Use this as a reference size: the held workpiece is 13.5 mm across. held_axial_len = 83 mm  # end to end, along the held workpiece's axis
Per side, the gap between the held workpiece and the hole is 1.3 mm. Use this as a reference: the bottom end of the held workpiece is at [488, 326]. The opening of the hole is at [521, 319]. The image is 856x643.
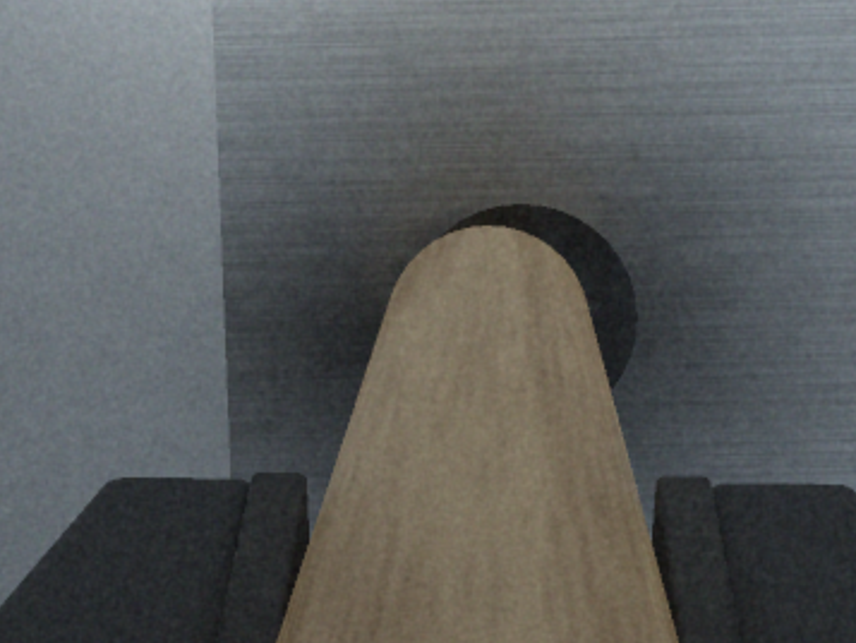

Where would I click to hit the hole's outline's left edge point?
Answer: [404, 319]
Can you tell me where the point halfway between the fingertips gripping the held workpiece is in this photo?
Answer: [480, 533]
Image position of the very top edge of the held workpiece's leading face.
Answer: [488, 226]
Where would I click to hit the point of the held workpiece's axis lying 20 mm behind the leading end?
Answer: [485, 410]
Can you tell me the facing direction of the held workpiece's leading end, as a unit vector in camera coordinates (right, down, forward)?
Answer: [-0.01, -0.09, 1.00]
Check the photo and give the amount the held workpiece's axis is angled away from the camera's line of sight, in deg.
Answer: 13
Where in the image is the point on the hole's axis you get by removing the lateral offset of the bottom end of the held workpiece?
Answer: [522, 333]
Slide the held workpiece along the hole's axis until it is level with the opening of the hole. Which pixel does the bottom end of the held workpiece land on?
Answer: [488, 312]
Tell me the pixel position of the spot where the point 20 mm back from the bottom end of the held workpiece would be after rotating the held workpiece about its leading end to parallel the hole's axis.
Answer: [488, 410]
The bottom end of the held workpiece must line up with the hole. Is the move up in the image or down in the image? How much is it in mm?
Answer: 0.5 mm down
